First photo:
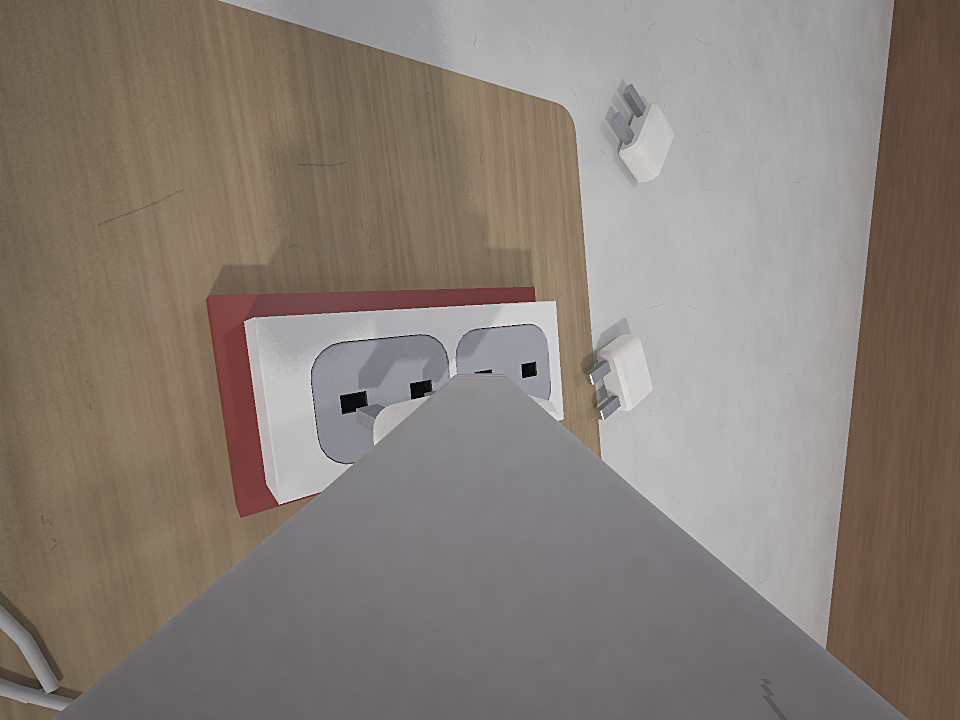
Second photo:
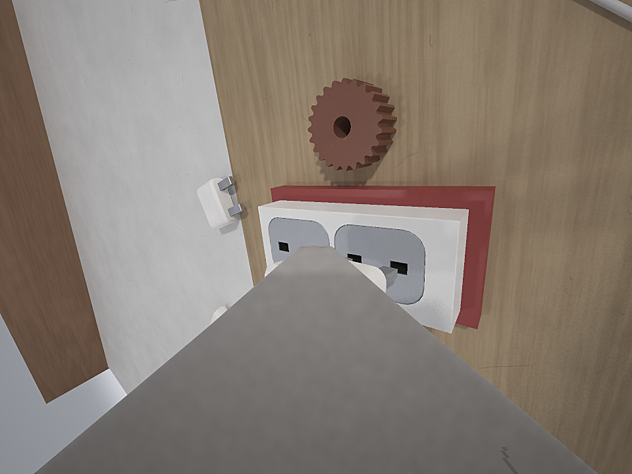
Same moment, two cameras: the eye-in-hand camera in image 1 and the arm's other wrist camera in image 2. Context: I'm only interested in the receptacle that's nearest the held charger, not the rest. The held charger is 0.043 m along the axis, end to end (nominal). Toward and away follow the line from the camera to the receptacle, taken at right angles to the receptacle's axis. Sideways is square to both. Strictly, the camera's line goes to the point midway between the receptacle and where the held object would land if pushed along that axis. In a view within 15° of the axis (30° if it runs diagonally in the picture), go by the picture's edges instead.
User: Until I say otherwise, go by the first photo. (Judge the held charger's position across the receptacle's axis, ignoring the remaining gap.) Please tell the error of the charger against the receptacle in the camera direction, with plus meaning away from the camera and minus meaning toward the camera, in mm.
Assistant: +0.7 mm
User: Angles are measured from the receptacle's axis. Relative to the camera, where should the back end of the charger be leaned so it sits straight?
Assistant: Toward the camera
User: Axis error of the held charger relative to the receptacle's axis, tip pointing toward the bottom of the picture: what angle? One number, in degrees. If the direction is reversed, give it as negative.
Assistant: -5
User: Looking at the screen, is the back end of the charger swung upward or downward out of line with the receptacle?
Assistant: downward
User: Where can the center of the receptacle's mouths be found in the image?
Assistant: (389, 395)
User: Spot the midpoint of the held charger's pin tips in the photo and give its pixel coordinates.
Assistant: (401, 404)
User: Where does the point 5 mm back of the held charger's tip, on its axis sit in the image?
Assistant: (410, 408)
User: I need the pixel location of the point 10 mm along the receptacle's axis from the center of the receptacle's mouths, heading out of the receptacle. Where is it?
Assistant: (404, 399)
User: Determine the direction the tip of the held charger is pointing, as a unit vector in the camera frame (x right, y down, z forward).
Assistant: [-0.67, -0.15, 0.72]
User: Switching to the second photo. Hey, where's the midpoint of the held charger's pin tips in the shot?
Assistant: (367, 266)
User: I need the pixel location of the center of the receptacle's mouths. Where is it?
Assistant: (375, 263)
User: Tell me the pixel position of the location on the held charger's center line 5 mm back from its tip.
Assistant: (361, 268)
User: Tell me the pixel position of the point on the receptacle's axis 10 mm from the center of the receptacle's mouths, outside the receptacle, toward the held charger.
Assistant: (365, 272)
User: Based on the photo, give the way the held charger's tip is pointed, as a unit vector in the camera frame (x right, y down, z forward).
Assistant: [0.67, -0.15, 0.72]
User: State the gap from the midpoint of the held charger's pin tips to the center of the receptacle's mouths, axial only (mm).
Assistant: 7.7 mm
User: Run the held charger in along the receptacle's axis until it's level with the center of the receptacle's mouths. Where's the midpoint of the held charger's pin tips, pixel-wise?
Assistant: (375, 260)
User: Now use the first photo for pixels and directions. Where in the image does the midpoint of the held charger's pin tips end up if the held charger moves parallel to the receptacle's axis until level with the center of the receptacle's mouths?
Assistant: (390, 401)
